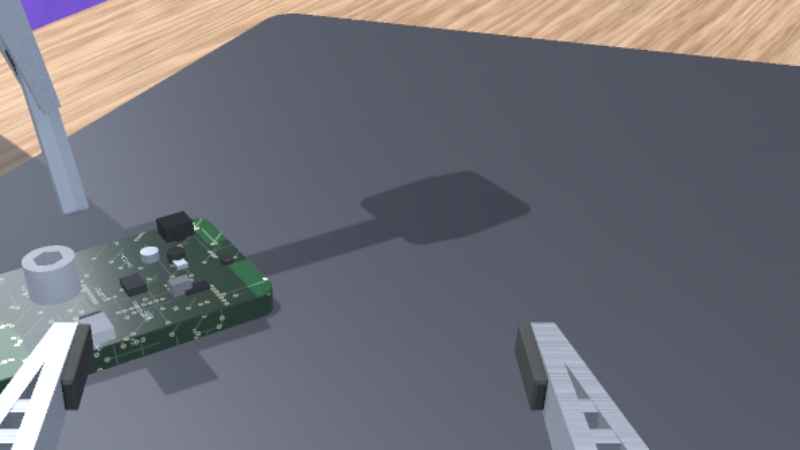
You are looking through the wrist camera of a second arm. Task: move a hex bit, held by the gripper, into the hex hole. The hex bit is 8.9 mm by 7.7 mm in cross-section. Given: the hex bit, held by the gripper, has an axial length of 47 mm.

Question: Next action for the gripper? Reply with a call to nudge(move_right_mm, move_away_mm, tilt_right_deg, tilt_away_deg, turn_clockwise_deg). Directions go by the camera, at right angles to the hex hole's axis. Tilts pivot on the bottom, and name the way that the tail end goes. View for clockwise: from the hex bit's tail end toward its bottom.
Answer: nudge(-10.9, -2.5, 5, -34, 0)
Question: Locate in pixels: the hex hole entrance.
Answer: (48, 258)
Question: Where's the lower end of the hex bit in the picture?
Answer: (76, 213)
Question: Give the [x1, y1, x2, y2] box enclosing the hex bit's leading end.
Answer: [64, 209, 87, 217]
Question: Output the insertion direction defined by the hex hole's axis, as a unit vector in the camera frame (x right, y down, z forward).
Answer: [0.07, 0.83, 0.55]
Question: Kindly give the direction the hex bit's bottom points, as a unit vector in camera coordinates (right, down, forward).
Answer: [0.30, 0.96, 0.02]
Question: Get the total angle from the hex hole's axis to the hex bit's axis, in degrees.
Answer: 34°
